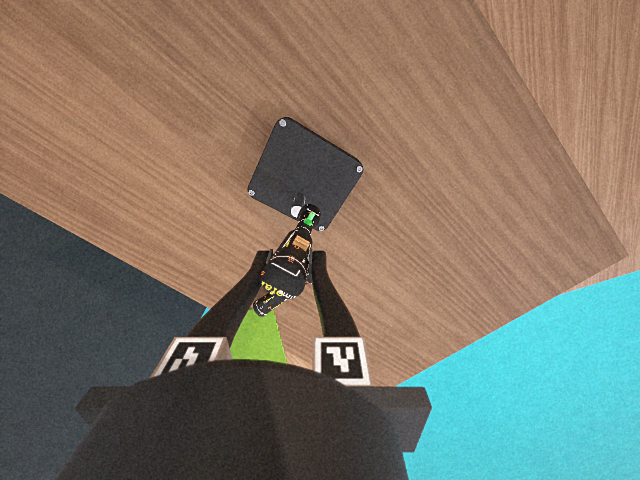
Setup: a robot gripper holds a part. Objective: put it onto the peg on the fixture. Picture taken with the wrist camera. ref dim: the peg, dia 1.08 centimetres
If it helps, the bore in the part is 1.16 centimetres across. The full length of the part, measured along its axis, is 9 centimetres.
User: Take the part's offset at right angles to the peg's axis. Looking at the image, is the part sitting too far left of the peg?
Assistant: No
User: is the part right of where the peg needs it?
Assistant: yes
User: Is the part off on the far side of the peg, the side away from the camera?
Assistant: No
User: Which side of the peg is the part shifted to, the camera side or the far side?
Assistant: The camera side, 5 mm.
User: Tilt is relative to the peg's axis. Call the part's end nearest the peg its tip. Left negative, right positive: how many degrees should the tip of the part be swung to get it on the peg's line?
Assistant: -7°
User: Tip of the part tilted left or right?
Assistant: Right
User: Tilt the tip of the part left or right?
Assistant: Left
